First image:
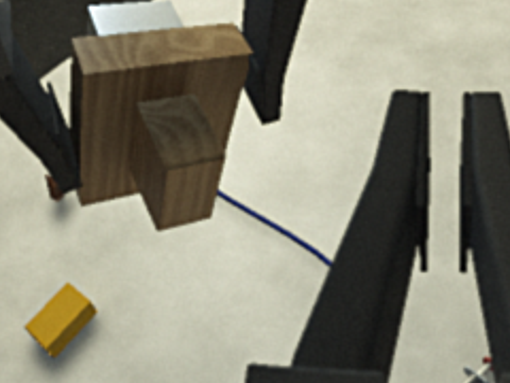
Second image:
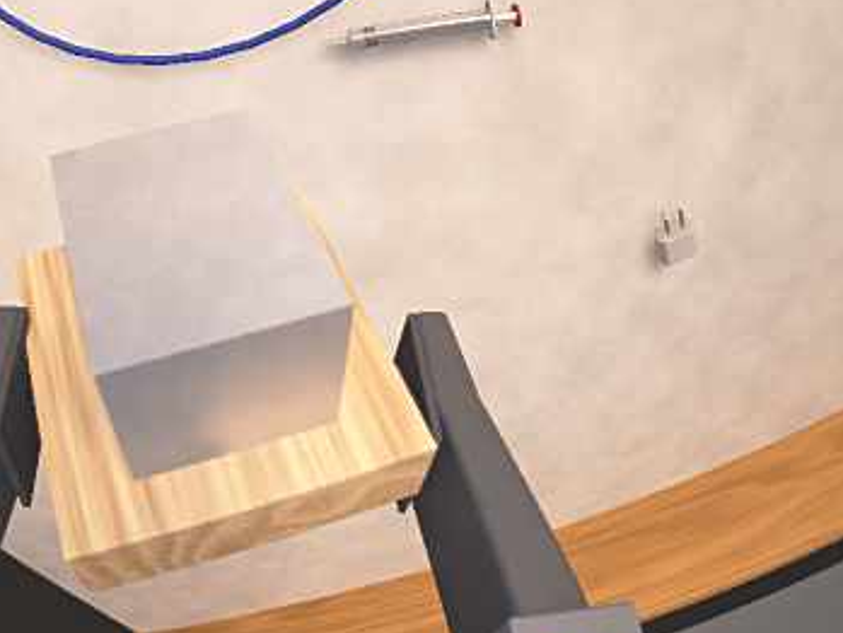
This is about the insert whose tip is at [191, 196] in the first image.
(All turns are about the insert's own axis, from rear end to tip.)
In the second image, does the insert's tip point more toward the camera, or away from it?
away

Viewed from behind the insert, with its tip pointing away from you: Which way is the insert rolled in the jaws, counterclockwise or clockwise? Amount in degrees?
counterclockwise, 17 deg
